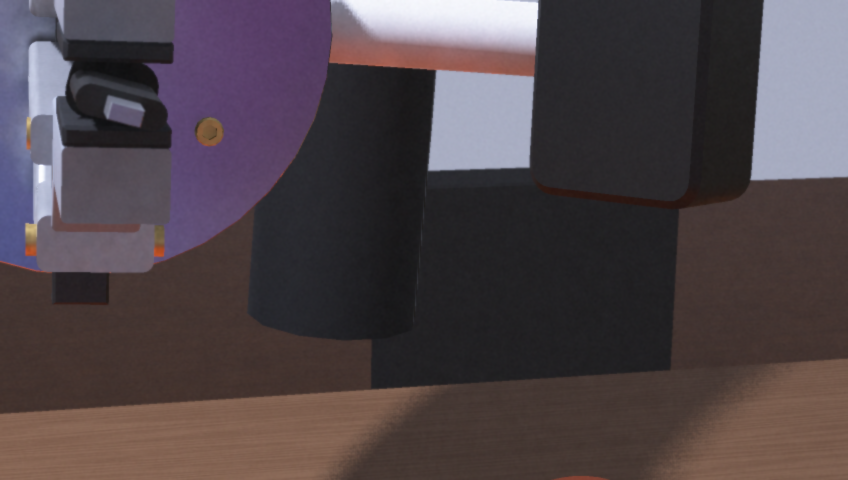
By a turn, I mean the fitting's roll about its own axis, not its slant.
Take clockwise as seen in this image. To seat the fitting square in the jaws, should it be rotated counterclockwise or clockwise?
Counterclockwise

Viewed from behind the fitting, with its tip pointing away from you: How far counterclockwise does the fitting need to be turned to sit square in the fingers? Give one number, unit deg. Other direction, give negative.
-14
